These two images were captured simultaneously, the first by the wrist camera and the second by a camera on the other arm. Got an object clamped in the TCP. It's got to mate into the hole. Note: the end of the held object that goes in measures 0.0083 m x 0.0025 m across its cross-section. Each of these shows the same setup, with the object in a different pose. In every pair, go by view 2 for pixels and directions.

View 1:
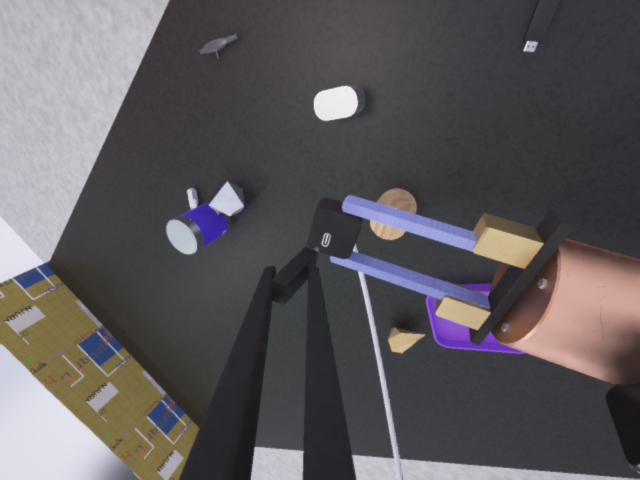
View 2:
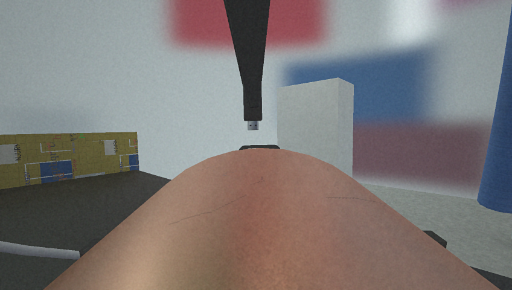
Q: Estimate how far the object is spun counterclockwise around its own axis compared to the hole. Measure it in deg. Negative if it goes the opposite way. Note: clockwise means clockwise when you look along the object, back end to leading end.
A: 6
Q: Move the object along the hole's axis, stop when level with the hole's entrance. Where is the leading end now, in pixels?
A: x=254, y=147
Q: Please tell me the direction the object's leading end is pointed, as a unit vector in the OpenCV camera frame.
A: [0.02, 1.00, 0.03]
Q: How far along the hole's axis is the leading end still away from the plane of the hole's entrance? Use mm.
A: 13.9 mm

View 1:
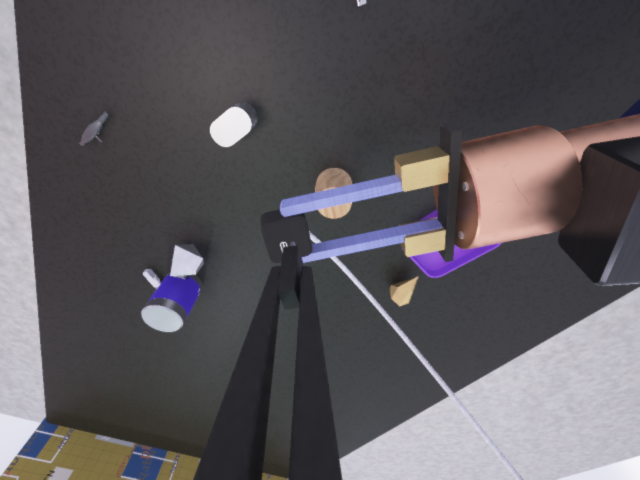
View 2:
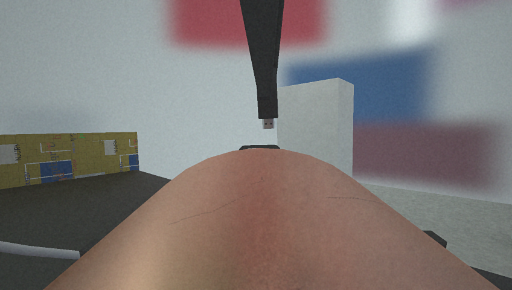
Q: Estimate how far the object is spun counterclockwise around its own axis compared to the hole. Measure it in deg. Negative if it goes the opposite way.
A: 3
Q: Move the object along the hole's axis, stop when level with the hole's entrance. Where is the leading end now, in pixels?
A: x=269, y=151
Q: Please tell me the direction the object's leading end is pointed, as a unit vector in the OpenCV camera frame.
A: [0.05, 0.99, 0.13]
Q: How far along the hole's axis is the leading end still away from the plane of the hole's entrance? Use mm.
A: 17.3 mm

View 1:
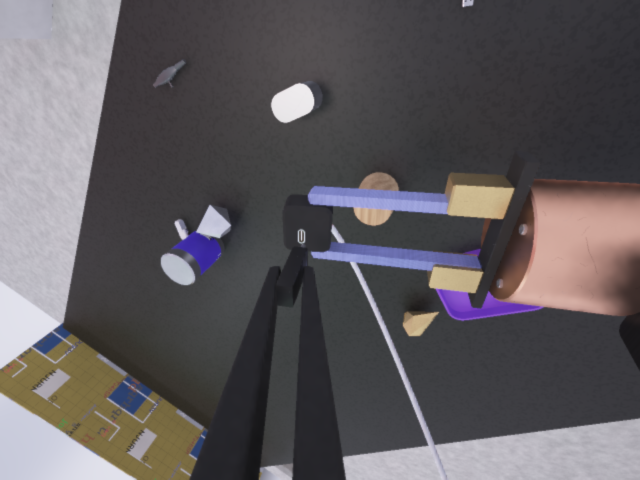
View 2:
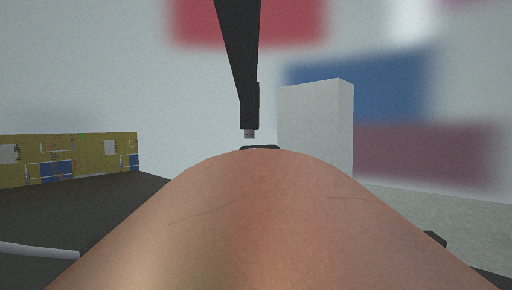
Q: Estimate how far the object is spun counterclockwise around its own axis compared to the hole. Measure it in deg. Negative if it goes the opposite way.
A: 1
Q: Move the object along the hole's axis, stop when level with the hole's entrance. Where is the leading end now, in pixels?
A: x=250, y=150
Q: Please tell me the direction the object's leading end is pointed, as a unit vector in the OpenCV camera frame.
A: [-0.01, 0.98, 0.22]
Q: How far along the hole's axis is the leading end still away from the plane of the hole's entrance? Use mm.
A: 9.3 mm
